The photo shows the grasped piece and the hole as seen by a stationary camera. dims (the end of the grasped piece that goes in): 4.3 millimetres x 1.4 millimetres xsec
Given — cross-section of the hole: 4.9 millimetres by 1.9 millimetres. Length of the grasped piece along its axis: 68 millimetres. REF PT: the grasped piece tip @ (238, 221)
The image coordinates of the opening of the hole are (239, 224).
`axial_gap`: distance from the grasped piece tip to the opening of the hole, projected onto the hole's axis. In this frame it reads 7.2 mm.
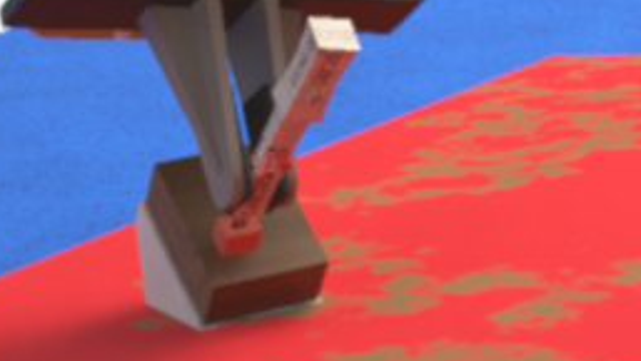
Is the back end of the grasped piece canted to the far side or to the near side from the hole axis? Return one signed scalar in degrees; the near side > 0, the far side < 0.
-5

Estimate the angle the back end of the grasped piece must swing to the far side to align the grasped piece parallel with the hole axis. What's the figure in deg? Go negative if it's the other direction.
-5

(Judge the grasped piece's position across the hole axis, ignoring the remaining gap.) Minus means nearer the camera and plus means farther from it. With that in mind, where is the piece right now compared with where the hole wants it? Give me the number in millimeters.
-5.2 mm

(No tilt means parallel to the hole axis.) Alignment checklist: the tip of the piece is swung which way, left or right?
left

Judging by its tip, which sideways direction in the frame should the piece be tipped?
Right

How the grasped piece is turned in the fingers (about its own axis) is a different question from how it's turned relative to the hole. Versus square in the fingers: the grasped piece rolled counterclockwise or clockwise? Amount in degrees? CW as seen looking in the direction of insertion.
Hard to tell from this view: somewhere between 40° clockwise and 5° counterclockwise. A closer look or another angle would help.

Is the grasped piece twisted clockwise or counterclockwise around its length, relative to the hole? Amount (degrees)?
Unclear from this view: somewhere between 39° clockwise and 6° counterclockwise. A closer look or another angle would help.

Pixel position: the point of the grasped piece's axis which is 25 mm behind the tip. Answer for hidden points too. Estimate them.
(272, 155)

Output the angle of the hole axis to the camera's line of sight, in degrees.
40°

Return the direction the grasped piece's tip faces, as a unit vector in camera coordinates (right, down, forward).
[-0.36, 0.64, 0.68]

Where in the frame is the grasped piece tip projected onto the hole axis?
(244, 206)

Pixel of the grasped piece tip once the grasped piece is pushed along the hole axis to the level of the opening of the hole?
(234, 239)

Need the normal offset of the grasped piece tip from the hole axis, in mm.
5.2 mm
